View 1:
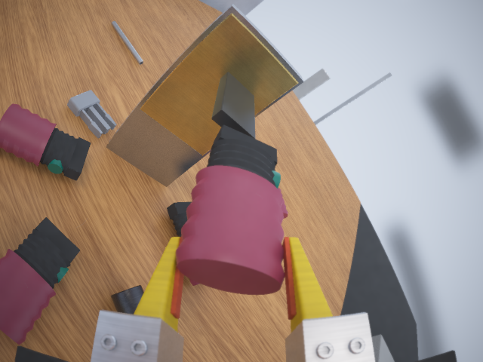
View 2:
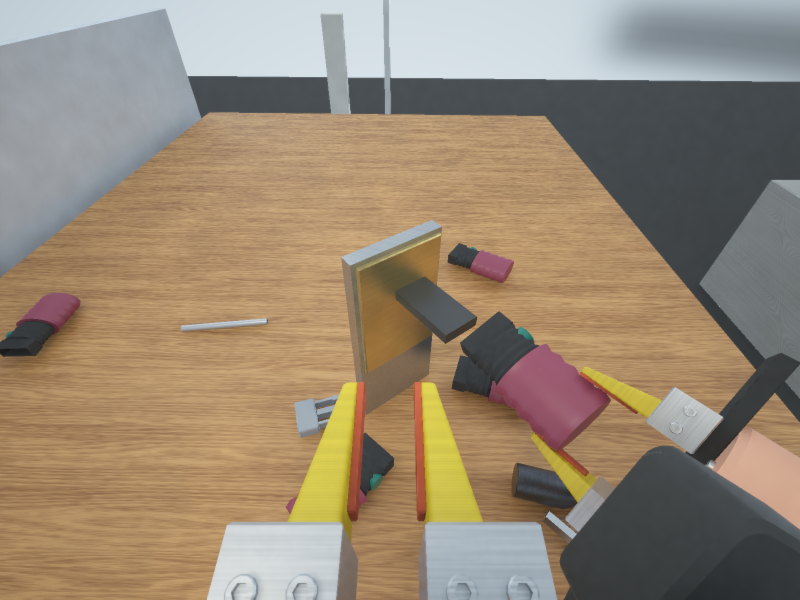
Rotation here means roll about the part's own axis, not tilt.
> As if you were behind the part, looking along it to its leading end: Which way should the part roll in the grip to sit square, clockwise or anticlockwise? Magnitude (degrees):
anticlockwise, 26 deg
